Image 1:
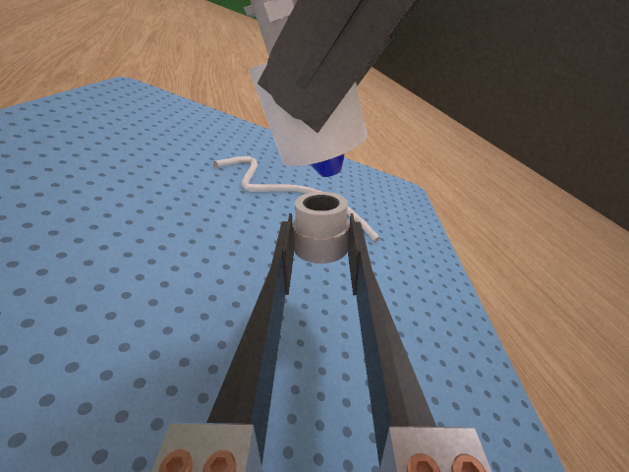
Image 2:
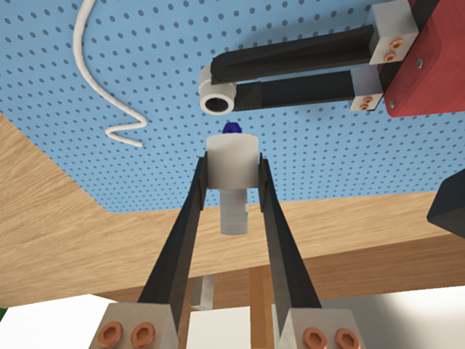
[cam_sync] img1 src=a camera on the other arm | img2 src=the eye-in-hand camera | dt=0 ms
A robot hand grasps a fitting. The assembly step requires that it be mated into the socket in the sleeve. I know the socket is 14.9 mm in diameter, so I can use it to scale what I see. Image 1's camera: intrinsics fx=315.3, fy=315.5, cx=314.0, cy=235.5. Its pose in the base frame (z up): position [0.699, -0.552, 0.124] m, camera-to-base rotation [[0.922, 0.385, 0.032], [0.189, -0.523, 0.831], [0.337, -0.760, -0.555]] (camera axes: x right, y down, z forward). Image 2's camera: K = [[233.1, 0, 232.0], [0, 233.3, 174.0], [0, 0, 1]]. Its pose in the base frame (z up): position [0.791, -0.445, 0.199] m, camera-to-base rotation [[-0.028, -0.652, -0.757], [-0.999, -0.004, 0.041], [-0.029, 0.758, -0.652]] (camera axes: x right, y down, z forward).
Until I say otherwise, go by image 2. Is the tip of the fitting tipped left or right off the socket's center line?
Left
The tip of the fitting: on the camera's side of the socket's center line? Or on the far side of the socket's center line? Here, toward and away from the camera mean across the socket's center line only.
Camera's side
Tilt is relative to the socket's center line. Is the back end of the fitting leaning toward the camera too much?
No
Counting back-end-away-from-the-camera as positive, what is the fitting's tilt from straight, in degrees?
17 degrees
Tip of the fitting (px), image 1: (331, 172)
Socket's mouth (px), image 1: (321, 202)
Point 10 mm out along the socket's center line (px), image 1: (321, 181)
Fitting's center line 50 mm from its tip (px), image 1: (286, 20)
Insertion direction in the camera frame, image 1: [0.01, 0.85, 0.53]
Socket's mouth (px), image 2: (216, 105)
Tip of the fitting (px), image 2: (231, 123)
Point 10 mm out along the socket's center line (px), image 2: (216, 117)
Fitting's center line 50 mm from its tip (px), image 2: (233, 202)
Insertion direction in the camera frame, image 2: [0.02, -0.94, 0.35]
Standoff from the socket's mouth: 18.4 mm
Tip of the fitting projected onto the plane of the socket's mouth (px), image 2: (232, 99)
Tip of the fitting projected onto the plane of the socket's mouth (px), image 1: (330, 215)
